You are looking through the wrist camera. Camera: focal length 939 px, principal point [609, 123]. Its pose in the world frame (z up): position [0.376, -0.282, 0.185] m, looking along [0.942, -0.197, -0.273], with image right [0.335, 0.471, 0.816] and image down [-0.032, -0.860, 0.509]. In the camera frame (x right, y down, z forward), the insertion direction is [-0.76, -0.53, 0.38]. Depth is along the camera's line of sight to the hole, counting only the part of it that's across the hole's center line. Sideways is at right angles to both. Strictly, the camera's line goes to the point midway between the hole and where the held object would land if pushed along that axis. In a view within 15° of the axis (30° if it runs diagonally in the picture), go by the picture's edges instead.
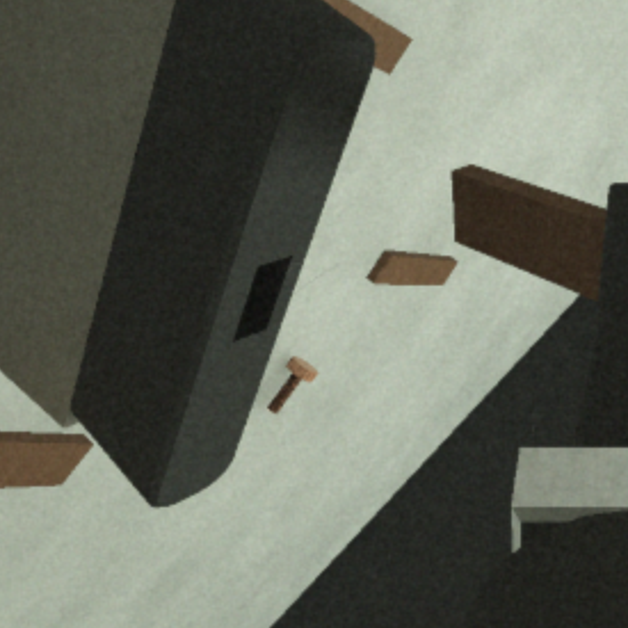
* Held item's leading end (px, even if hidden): [460, 201]
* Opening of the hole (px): [262, 299]
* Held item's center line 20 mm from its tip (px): [524, 226]
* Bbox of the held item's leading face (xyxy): [451, 168, 468, 235]
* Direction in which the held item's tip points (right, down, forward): [-0.75, -0.19, 0.63]
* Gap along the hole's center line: 9.5 mm
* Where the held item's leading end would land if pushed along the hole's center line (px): [430, 178]
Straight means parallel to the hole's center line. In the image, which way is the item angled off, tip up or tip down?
Tip down
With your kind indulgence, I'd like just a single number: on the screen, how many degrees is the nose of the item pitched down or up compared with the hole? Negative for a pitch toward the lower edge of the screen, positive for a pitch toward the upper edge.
-10°
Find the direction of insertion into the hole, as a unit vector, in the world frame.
[0.12, 0.02, -0.99]
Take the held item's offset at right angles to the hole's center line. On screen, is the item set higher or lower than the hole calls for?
higher
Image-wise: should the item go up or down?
Down
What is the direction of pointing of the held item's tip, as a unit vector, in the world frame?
[0.34, -0.31, -0.89]
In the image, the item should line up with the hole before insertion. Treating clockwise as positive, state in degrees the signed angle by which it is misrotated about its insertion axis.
-9°
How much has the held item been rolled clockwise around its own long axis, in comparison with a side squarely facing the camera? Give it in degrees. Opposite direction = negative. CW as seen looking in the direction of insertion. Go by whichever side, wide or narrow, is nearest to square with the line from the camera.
-32
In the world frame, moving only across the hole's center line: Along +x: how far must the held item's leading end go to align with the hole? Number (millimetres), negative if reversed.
-33.8
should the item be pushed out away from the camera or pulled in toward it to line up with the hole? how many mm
pulled in toward the camera, 16.5 mm
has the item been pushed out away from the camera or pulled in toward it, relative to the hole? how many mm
pushed out away from the camera, 16.5 mm
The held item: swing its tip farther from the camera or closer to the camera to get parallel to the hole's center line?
Closer
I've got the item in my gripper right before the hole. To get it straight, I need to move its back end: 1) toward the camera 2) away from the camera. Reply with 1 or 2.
2
